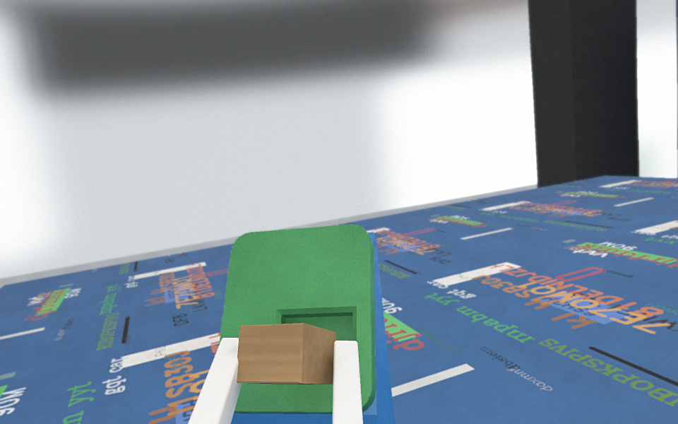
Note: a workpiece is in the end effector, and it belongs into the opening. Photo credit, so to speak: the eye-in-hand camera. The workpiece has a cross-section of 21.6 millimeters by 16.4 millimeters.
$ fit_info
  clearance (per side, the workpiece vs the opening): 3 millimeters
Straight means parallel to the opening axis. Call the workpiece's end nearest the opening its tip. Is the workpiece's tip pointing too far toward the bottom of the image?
No

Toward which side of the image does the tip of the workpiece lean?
Right

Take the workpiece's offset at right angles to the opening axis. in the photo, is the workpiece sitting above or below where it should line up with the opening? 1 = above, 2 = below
2
